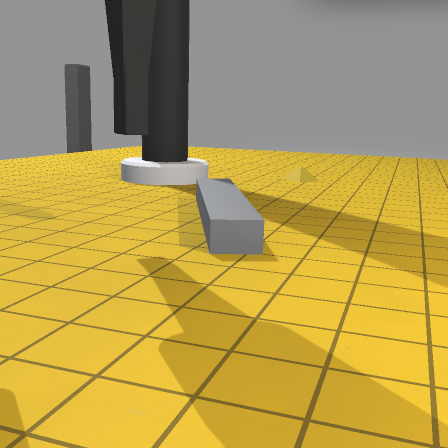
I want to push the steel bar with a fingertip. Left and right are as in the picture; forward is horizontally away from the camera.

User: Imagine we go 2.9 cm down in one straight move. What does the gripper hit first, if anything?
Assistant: Nothing
